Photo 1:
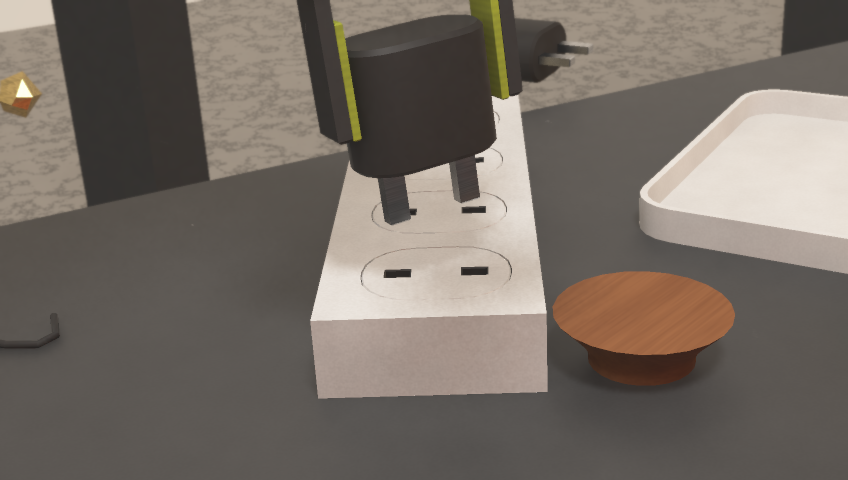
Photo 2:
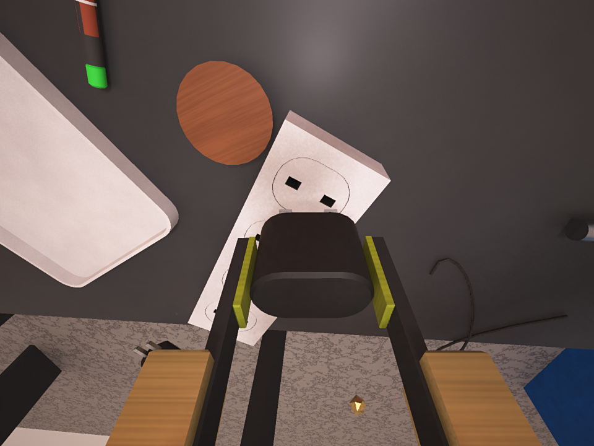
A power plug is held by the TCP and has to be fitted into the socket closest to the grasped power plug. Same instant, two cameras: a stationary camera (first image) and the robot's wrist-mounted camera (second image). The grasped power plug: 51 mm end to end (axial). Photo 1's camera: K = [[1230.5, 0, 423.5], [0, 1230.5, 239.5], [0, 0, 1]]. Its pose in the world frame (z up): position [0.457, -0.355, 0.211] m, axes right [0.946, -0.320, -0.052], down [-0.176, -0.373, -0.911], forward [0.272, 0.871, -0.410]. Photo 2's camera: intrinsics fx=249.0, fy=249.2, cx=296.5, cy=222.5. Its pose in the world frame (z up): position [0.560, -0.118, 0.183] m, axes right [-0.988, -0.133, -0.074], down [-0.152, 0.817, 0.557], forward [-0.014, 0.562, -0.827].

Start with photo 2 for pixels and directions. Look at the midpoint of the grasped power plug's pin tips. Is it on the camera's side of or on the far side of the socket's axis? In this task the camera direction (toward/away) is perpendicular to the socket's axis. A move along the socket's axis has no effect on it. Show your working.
Photo 2: leading end at (308, 211), socket at (310, 192)
Photo 1: leading end at (433, 210), socket at (436, 272)
Let g be the gap along the axis, d the offset away from photo 2's camera, and s the offset to the right in photo 2
s ≈ -0.8 mm
In photo 2 it looks 9.6 mm out along the axis: 0.45 g + 0.89 d + 0.01 s = 9.6
In photo 1 it looks 17.2 mm out along the axis: 0.9 g + 0.4 d - 0.18 s = 17.2
Solving: g = 18.3 mm, d = 1.6 mm
Answer: Far side

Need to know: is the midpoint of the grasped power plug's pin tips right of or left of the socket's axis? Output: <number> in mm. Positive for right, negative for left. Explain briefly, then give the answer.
Leading end at (308, 211), socket at (310, 192)
Gap along the axis ≈ 18.3 mm
Pushed straight in, it lands at (309, 194)
Its miss has a component of 1.4 px left
Scale that way ≈ 1.8 px/mm
Offset = 1.4 / 1.8 = 0.8 mm
Answer: -0.8

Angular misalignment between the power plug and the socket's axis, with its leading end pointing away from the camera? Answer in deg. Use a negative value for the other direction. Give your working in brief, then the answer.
If it were straight, the power plug would be seen about 31° from end-on
It's seen about 35° from end-on
Its rear end leans 35 - 31 = 4° away from the camera, so its leading end points towards the camera
Answer: -4

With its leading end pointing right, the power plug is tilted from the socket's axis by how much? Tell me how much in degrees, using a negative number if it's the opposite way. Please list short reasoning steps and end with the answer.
Leading end at (308, 211)
50 mm back along its center line: (311, 297)
If it were straight, that would be at (302, 290)
The difference has a component of 9.7 px right
At about 2.99 px/mm, that's 9.7 / 2.99 = 3.2 mm
Its rear end leans asin(3.2 / 50) = 4° that way, so its leading end points left
Answer: -4

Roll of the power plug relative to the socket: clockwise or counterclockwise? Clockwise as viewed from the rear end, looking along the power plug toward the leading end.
Counterclockwise

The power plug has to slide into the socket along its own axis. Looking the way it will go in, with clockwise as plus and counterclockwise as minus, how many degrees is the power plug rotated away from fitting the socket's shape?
-29°
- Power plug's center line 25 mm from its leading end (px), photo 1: (420, 125)
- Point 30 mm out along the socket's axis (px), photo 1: (430, 173)
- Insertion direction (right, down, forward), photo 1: [0.05, 0.91, 0.41]
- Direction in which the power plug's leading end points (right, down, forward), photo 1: [0.14, 0.92, 0.37]
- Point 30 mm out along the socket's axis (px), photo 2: (308, 222)
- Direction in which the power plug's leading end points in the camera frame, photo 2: [0.01, -0.61, 0.79]
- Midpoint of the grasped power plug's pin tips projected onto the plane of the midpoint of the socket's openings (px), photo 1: (436, 269)

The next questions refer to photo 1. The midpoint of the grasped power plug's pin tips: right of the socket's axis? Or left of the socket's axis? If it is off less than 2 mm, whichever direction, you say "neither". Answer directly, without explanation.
neither

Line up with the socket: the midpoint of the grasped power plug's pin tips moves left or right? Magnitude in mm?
0.1 mm left
